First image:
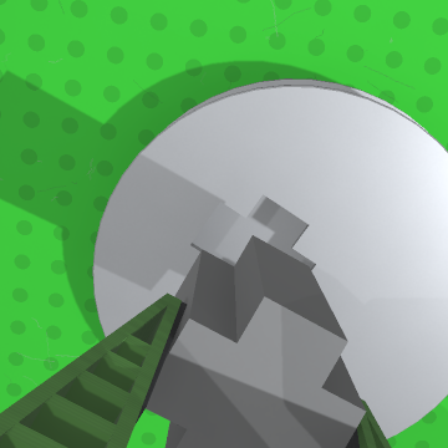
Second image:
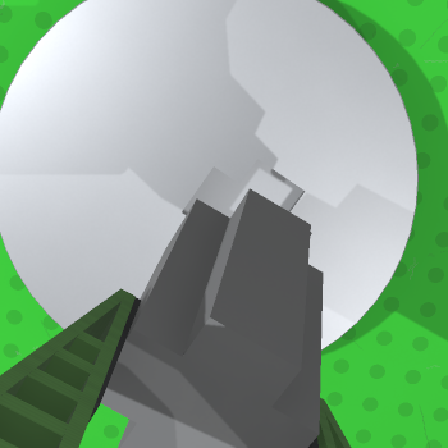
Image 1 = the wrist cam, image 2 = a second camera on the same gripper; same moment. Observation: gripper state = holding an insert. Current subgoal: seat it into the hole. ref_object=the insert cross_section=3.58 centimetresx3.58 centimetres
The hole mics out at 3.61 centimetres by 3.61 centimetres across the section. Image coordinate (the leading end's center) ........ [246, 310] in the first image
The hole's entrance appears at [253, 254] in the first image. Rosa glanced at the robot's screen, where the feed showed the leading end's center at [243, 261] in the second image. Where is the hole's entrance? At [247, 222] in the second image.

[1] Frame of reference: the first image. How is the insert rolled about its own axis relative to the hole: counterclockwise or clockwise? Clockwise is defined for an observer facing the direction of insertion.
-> counterclockwise
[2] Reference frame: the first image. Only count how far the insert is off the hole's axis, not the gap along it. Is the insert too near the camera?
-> No
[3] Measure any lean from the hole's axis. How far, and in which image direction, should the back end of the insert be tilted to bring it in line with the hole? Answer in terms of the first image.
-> 4.9° to the left
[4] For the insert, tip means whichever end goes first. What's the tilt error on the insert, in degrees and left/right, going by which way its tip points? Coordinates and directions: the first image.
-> 4.9° left
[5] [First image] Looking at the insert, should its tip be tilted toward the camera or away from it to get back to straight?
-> toward
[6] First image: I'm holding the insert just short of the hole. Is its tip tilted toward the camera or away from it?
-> Away from the camera.
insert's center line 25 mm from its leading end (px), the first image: [249, 349]
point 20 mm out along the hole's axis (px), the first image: [248, 283]
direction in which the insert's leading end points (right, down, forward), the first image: [-0.11, -0.06, 0.99]
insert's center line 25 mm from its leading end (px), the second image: [226, 323]
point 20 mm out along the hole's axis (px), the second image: [245, 246]
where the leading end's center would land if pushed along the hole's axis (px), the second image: [245, 219]
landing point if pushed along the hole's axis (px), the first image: [255, 258]
